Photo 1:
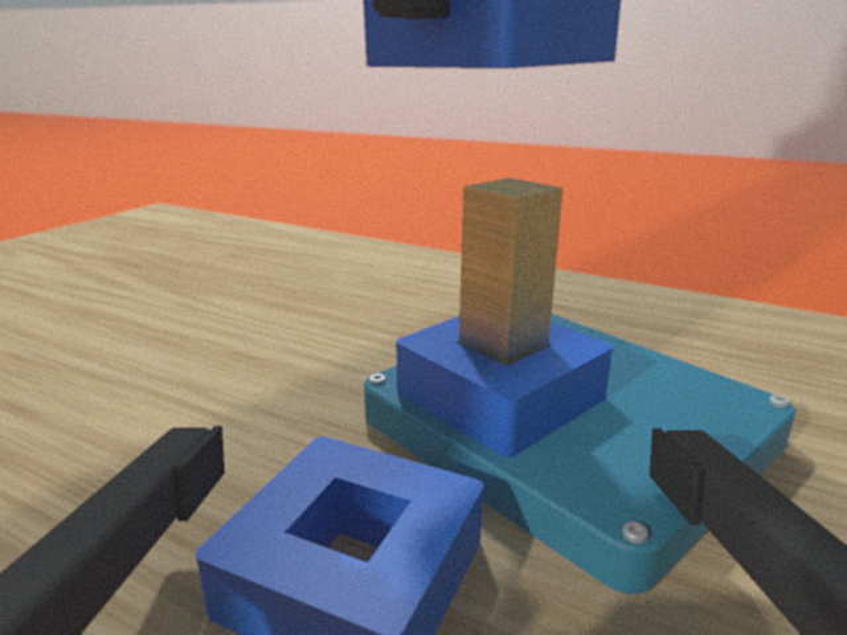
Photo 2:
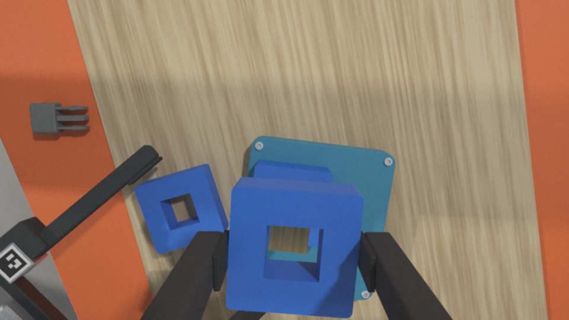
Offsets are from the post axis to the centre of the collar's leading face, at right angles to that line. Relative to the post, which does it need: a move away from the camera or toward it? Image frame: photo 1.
toward
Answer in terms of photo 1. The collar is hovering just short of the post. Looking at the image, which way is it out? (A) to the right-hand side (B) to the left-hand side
B
